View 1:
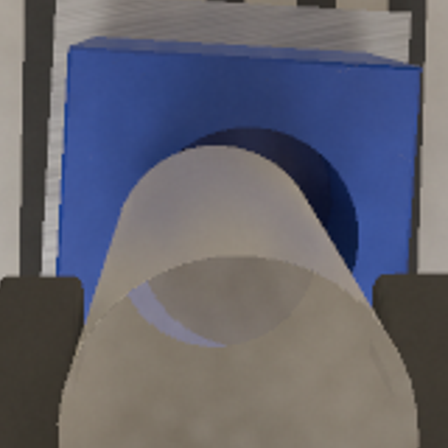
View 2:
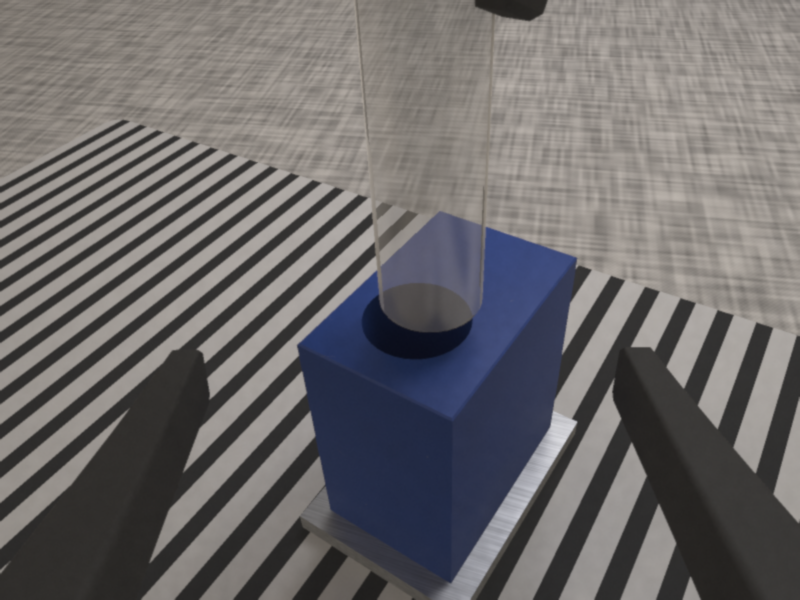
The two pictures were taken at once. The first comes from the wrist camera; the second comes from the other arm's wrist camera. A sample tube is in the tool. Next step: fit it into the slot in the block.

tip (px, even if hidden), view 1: (216, 245)
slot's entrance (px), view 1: (248, 237)
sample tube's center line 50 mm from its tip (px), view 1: (224, 317)
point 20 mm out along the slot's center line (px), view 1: (254, 260)
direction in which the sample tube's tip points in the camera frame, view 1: [0.00, -0.07, 1.00]
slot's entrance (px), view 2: (416, 318)
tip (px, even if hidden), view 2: (430, 299)
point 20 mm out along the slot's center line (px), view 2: (414, 249)
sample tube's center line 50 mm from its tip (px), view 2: (426, 82)
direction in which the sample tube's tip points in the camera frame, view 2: [0.04, 0.74, 0.67]
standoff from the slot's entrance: 8 mm
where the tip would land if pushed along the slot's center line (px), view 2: (431, 324)
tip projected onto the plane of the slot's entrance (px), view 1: (215, 237)

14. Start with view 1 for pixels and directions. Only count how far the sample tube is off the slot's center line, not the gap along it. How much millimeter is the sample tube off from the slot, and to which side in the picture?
4 mm to the left

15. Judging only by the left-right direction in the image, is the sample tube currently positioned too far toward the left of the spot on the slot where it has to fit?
Yes

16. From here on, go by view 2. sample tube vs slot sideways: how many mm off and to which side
3 mm, right

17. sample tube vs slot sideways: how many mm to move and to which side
3 mm, left
